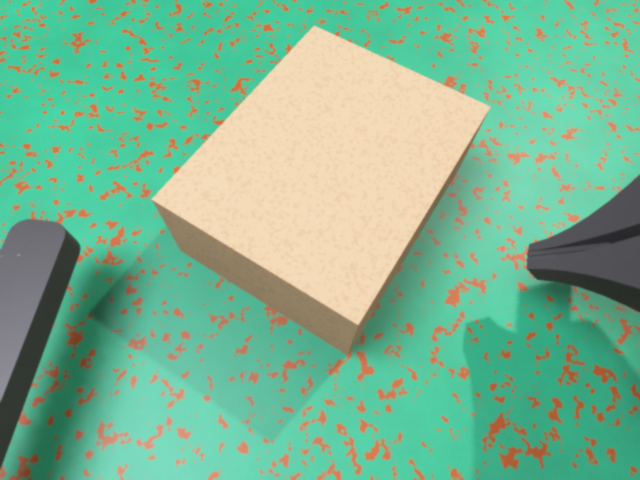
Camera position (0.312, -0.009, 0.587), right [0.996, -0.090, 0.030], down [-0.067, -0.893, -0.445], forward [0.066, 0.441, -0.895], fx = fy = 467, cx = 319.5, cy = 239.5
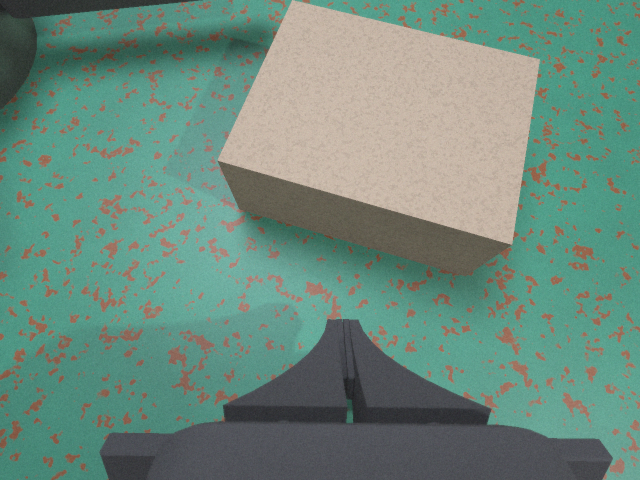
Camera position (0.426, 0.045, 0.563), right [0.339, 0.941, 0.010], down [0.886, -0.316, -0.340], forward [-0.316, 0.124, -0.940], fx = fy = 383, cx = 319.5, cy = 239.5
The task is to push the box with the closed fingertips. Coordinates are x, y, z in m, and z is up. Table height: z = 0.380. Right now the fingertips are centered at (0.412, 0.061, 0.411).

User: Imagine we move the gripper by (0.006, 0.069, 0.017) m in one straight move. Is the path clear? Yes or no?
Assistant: Yes

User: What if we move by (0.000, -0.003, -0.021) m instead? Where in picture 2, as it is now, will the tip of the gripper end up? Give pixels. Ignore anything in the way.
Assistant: (332, 336)

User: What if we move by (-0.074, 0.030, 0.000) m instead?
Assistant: (346, 151)

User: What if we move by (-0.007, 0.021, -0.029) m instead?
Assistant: (375, 305)

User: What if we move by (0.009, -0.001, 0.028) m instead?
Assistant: (355, 346)
